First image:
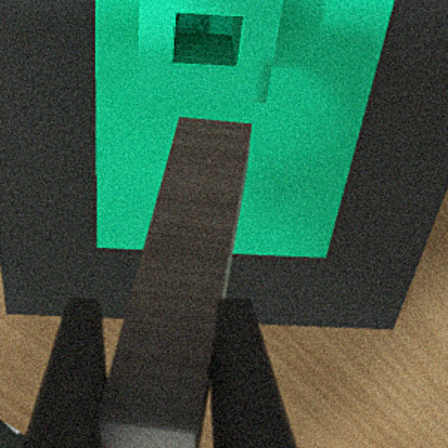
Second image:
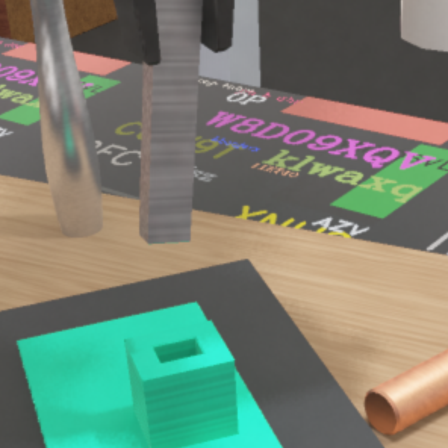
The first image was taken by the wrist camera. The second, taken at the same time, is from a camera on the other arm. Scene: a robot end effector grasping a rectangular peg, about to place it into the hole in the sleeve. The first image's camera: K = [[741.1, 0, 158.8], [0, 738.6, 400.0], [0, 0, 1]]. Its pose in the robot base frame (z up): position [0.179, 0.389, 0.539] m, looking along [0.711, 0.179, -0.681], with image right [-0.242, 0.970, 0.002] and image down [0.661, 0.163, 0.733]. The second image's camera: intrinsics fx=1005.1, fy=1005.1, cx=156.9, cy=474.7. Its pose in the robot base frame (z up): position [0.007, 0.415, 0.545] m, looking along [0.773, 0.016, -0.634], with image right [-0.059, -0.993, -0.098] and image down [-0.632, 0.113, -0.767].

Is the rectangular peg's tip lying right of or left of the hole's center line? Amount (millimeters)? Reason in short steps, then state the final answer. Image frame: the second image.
Leading end at x=164, y=238, hole at x=177, y=349
Gap along the axis ≈ 29.7 mm
Pushed straight in, it lands at x=175, y=343
Its miss has a component of 2.3 px left
Scale that way ≈ 3.88 px/mm
Offset = 2.3 / 3.88 = 0.6 mm
Answer: left, 0.6 mm
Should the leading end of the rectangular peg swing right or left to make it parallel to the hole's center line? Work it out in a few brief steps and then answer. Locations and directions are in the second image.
Leading end at x=164, y=238
50 mm back along its center line: x=173, y=10
If it were straight, that would be at x=142, y=19
The difference has a component of 32.4 px right
At about 4.72 px/mm, that's 32.4 / 4.72 = 6.9 mm
Its tail end leans asin(6.9 / 50) = 8° that way, so its leading end points left
Answer: right
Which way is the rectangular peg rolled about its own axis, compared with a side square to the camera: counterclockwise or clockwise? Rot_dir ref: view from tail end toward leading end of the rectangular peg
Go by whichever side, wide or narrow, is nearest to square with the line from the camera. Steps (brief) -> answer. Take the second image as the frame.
Across its leading end, its midline runs from x=143, y=240 to x=185, y=237
Square to the camera, that would run from x=142, y=237 to x=186, y=239
So it's rolled about 18° counterclockwise
Answer: counterclockwise
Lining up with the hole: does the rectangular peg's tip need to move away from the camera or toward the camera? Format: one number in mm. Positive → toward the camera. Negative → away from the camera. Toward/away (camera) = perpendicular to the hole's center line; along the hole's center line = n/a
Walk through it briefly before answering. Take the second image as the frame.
The second image: leading end at x=164, y=238, hole at x=177, y=349
The first image: leading end at x=214, y=141, hole at x=207, y=41
Let g be the gap along the axis, d the offset away from the second image's camera, and s the offset to the right in the second image
s ≈ -0.6 mm
In the second image it looks 26.6 mm out along the axis: 0.84 g + 0.54 d = 26.6
In the first image it looks 13.5 mm out along the axis: 0.37 g + 0.85 d - 0.39 s = 13.5
Solving: g = 30.0 mm, d = 2.5 mm
Answer: +2.5
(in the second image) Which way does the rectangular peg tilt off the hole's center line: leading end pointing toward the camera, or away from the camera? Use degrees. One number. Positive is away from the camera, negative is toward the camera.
-10
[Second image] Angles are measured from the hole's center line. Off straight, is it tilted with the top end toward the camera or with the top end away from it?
Top away
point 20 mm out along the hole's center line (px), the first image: x=213, y=92
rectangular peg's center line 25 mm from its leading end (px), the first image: x=188, y=257
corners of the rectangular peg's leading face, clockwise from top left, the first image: x=179, y=115, x=252, y=122, x=247, y=166, x=178, y=159
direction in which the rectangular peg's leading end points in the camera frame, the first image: [0.17, -0.80, 0.57]
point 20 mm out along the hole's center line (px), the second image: x=171, y=280
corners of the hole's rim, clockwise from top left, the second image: x=152, y=346, x=194, y=336, x=203, y=353, x=160, y=362
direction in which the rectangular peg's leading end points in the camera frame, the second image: [-0.03, 0.87, 0.49]
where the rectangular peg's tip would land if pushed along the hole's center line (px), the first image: x=205, y=58
